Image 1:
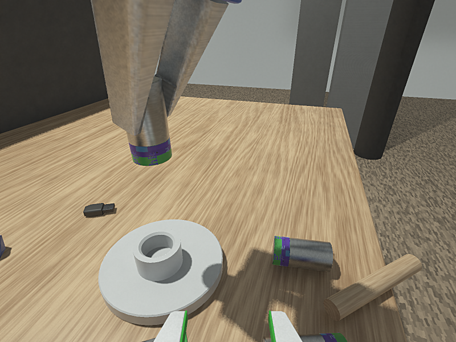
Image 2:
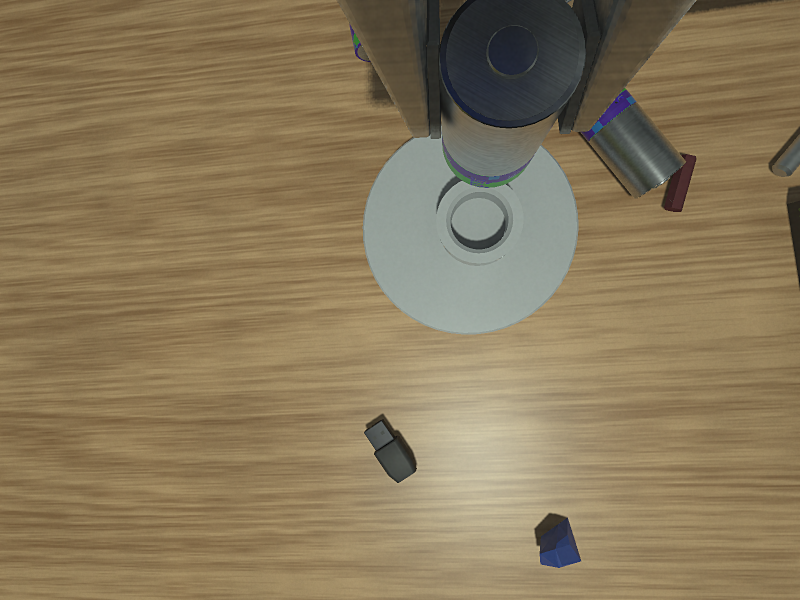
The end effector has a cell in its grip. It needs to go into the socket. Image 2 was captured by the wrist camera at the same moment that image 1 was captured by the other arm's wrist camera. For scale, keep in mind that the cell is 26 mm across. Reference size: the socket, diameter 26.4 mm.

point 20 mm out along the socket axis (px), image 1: [153, 225]
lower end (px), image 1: [152, 156]
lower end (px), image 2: [488, 141]
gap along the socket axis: 83 mm
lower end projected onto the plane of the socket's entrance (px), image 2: [478, 198]
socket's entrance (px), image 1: [157, 244]
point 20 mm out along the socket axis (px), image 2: [481, 212]

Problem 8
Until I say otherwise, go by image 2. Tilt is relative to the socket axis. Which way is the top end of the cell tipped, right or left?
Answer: It's tipped right.
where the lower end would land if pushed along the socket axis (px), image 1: [167, 246]

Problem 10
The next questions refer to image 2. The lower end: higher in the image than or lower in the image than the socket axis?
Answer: higher
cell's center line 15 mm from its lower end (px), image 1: [148, 136]
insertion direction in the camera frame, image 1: [0.00, 0.87, 0.49]
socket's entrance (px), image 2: [479, 220]
